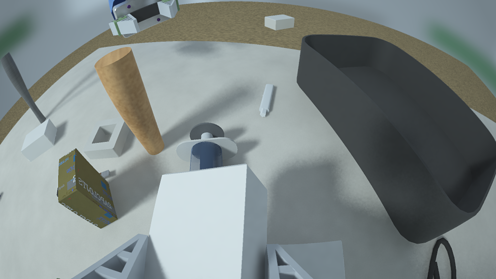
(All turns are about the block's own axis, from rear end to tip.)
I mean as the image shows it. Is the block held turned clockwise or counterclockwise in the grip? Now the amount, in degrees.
counterclockwise, 22.8°
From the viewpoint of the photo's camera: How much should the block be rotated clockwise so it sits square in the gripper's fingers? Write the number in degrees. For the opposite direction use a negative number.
22.8
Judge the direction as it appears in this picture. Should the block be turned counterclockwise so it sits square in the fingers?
no
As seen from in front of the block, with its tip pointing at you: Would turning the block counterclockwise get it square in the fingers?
yes
